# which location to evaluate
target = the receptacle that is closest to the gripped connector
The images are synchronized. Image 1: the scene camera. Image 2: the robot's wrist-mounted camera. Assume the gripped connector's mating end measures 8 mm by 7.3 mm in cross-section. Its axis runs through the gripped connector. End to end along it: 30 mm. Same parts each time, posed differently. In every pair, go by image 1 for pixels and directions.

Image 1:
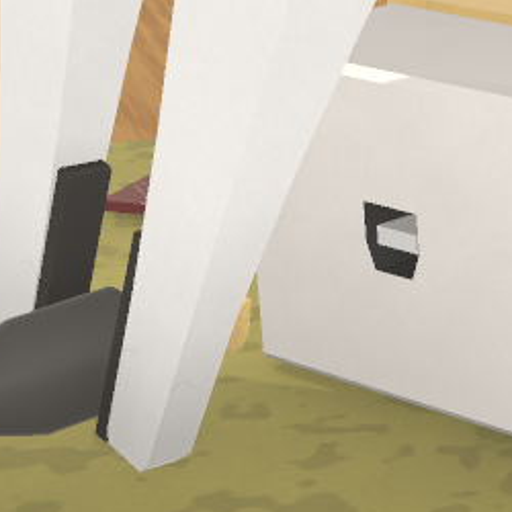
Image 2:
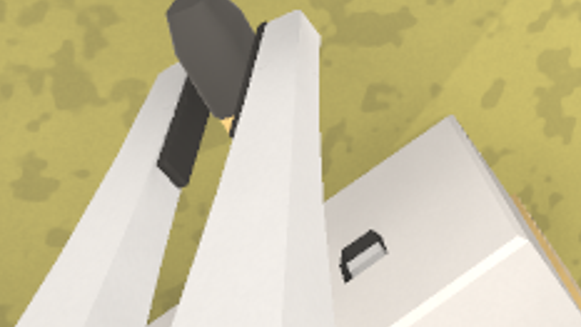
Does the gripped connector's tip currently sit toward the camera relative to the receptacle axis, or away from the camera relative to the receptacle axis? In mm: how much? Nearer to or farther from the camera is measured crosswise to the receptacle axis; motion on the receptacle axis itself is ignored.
0.5 mm away
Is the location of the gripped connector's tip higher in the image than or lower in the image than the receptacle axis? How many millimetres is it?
1.3 mm lower
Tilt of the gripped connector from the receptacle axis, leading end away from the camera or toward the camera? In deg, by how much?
7 deg toward
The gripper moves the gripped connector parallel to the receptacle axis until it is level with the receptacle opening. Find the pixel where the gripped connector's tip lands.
(392, 253)

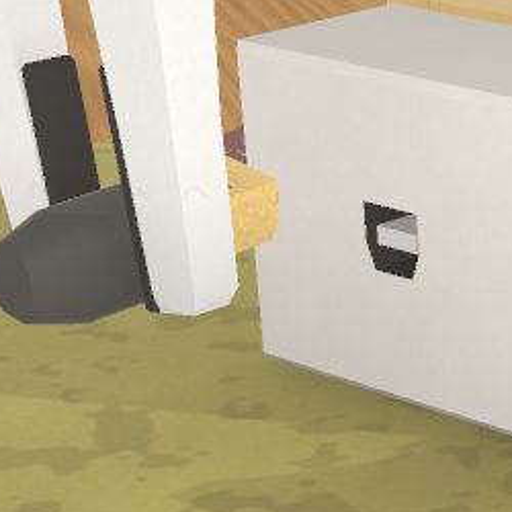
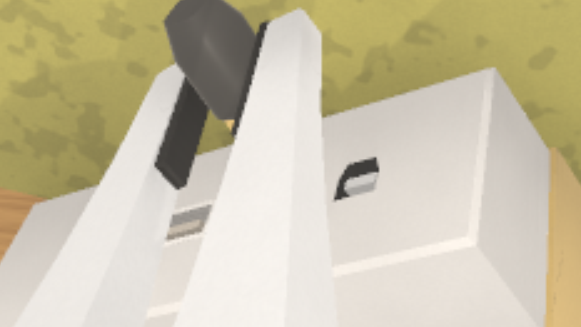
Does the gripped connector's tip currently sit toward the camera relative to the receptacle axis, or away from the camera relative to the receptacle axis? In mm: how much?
3.4 mm toward
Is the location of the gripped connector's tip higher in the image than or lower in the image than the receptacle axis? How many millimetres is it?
8.6 mm higher
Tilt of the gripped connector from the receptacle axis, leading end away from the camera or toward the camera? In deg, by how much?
3 deg toward
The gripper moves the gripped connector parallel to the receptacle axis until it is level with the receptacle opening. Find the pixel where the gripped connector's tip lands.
(386, 161)

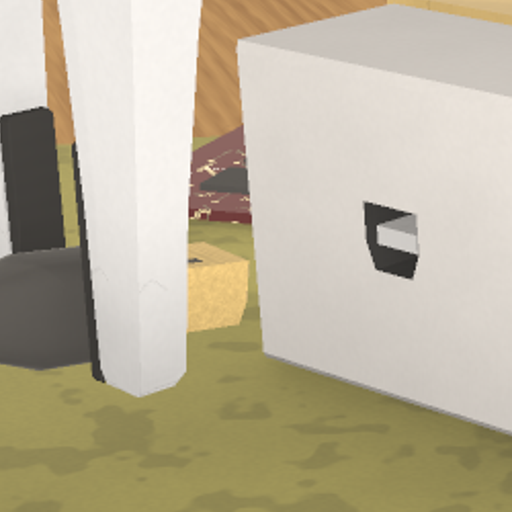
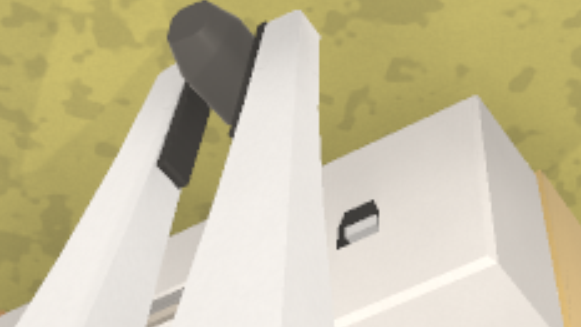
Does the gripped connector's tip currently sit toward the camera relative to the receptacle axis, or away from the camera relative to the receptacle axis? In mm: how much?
1.1 mm away
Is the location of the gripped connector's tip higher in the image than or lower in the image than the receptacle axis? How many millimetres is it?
1.1 mm higher
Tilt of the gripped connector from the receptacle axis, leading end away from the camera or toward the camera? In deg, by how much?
1 deg toward
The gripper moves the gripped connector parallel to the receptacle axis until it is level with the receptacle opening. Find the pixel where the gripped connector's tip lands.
(382, 234)

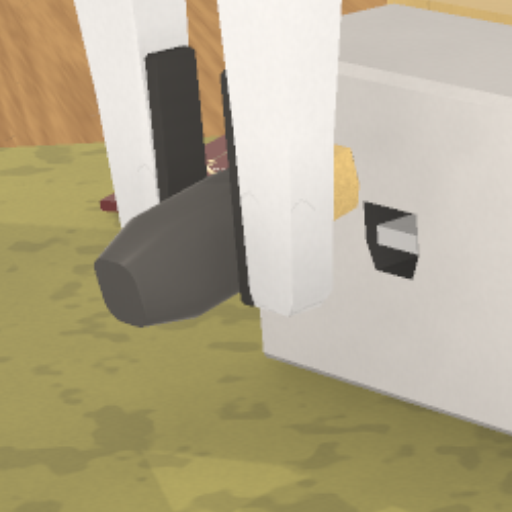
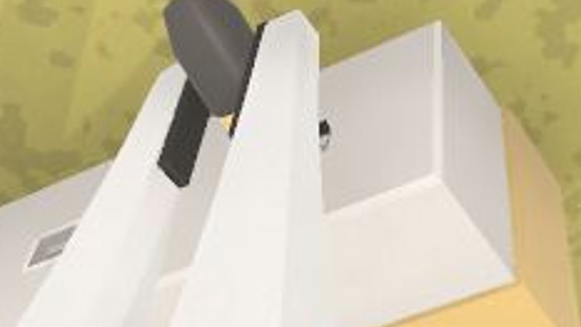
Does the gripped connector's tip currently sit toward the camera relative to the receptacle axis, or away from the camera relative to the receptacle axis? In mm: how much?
2.4 mm toward
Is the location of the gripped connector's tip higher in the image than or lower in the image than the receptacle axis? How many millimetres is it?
9.2 mm higher
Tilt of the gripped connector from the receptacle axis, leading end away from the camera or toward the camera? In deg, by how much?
5 deg toward
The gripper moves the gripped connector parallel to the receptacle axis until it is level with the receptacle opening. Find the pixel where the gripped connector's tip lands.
(379, 158)

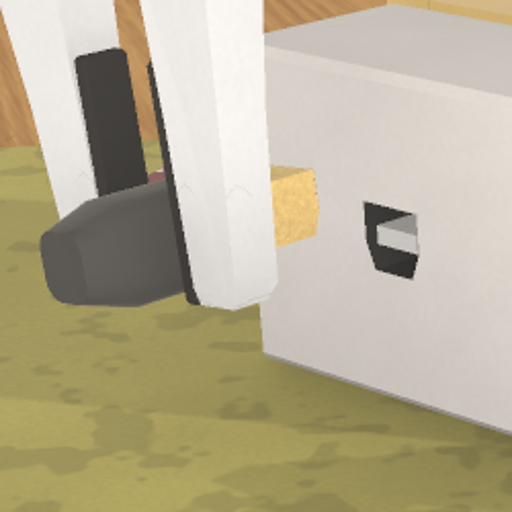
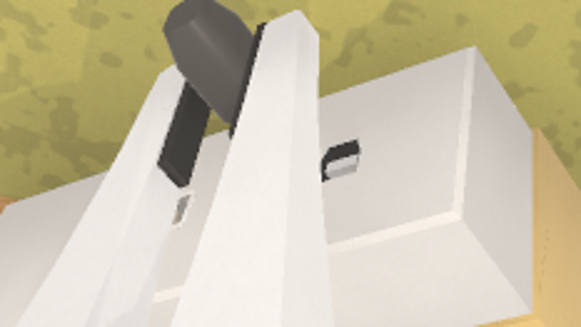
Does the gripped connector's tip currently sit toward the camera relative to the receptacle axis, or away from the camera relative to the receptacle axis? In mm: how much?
2.1 mm toward
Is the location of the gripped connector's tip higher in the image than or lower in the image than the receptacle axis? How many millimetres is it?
7.4 mm higher
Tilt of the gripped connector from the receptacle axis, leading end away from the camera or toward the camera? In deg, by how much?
0 deg
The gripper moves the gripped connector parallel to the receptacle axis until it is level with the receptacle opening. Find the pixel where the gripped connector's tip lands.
(382, 173)
